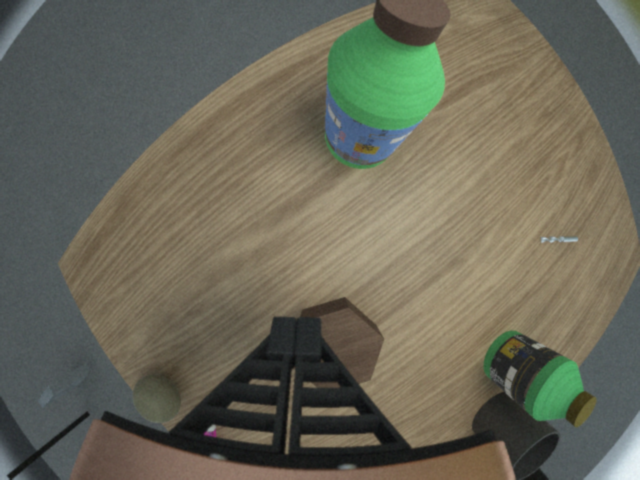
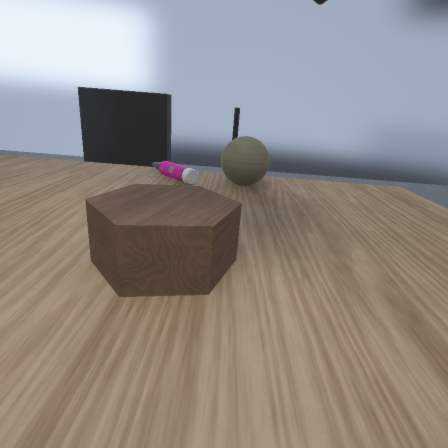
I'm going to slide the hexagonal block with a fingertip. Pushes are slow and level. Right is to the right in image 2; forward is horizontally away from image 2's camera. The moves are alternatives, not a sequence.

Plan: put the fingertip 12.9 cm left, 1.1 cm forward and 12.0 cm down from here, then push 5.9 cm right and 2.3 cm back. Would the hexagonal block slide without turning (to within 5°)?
No

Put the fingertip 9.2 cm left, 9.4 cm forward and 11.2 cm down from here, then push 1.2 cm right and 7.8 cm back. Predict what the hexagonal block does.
It slides, and turns counterclockwise by about 35° (seen from above).
